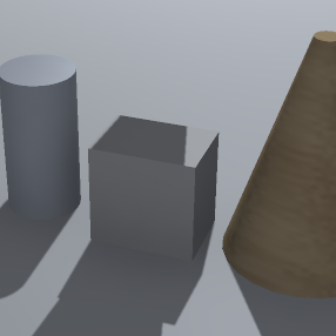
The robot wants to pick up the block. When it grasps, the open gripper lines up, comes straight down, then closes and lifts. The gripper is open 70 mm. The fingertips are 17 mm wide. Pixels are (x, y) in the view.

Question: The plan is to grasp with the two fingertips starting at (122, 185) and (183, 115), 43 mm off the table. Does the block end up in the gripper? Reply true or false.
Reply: true
